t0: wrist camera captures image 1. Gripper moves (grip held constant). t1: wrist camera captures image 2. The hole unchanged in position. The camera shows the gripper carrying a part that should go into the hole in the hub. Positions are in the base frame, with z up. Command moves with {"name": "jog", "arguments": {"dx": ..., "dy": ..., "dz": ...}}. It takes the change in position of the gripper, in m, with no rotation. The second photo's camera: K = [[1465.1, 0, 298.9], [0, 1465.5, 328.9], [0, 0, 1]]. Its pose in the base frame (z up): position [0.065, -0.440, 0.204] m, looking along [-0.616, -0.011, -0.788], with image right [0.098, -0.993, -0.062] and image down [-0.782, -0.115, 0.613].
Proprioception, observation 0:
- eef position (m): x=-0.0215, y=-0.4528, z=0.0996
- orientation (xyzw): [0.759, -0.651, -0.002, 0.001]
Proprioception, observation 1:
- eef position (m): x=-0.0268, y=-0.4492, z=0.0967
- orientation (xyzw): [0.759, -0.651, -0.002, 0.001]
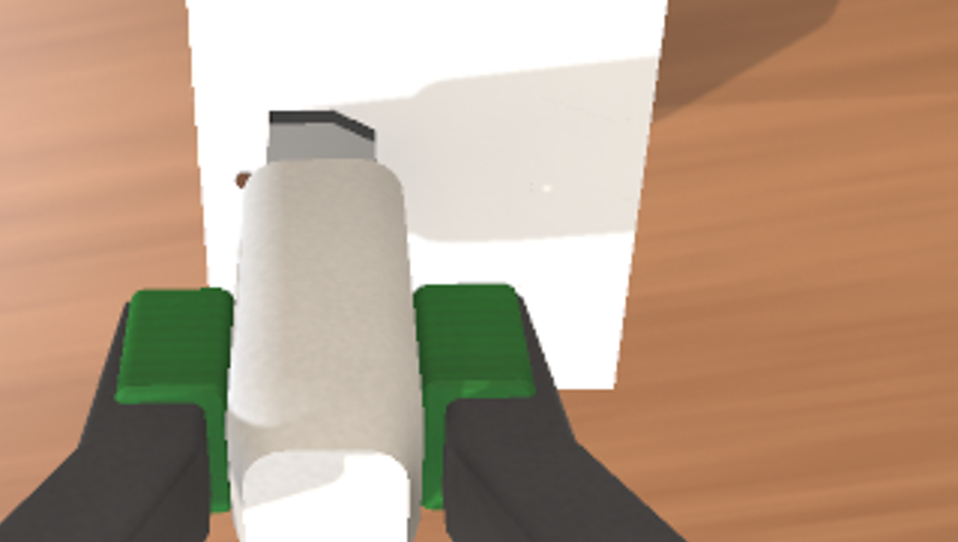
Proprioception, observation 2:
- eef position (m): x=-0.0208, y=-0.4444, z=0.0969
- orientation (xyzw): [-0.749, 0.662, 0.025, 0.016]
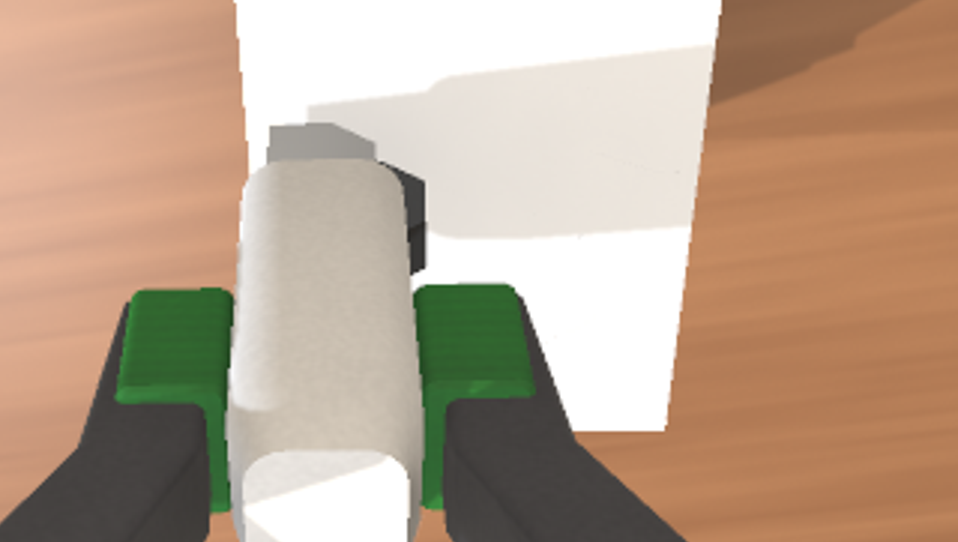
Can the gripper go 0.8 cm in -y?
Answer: {"name": "jog", "arguments": {"dx": 0.0000, "dy": -0.0080, "dz": 0.0000}}
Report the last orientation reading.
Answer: [-0.749, 0.662, 0.025, 0.016]
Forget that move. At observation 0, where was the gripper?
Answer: x=-0.0215, y=-0.4528, z=0.0996
